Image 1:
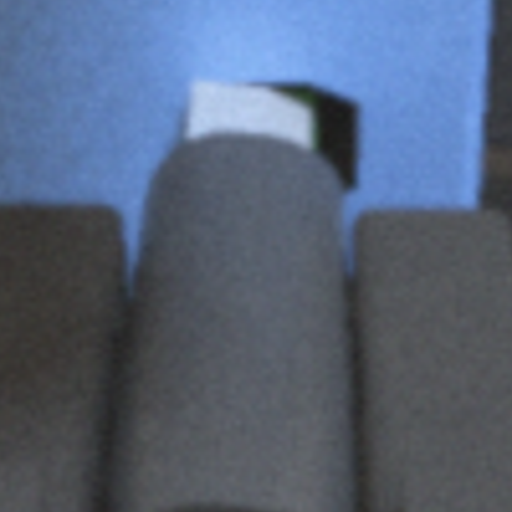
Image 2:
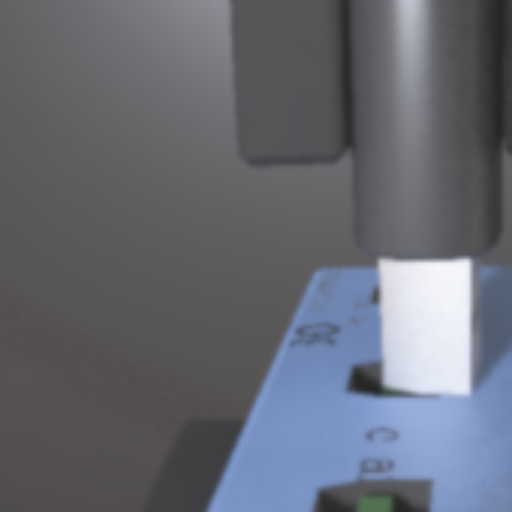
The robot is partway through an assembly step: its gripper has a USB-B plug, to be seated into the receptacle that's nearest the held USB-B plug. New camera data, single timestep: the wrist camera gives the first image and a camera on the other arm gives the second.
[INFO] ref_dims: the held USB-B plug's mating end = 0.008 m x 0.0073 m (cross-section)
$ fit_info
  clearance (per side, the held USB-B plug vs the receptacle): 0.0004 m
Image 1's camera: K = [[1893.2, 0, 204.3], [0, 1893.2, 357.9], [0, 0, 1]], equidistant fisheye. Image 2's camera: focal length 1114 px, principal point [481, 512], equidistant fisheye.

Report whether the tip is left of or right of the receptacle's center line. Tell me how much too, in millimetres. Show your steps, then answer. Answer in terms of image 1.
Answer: Tip at [245, 142], receptacle at [296, 145]
Gap along the axis ≈ 0.2 mm
Pushed straight in, it lands at [245, 141]
Its miss has a component of 51.2 px left
Scale that way ≈ 15.86 px/mm
Offset = 51.2 / 15.86 = 3.2 mm
Final answer: Left, 3.2 mm
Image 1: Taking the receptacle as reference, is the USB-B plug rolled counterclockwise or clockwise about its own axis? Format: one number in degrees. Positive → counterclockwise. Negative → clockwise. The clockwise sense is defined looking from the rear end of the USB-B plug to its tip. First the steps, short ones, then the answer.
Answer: Across its tip, its midline runs from [187, 136] to [303, 148]
Matched to the receptacle, that would run from [187, 141] to [303, 143]
So it's rolled about 6° clockwise
Final answer: -6
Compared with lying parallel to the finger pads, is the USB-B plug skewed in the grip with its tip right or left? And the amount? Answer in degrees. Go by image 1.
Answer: 0 degrees
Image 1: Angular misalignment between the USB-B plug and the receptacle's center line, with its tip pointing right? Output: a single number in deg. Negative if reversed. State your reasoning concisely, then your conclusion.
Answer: Tip at [245, 142]
30 mm back along its center line: [233, 403]
If it were straight, that would be at [233, 403]
The difference has a component of 0.0 px left
At about 20.3 px/mm, that's 0.0 / 20.3 = 0.0 mm
Its rear end leans asin(0.0 / 30) = 0° that way
Final answer: 0
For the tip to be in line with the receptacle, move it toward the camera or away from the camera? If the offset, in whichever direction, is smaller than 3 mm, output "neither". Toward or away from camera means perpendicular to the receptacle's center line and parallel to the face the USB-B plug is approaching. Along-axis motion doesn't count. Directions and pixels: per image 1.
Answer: neither
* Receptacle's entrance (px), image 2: [395, 377]
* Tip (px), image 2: [432, 376]
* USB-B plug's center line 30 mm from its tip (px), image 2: [427, 20]
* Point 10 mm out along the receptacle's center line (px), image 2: [391, 265]
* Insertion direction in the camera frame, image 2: [0.00, 0.87, 0.49]
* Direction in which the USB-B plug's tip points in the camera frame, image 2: [0.00, 0.87, 0.49]
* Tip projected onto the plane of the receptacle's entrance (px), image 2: [432, 378]
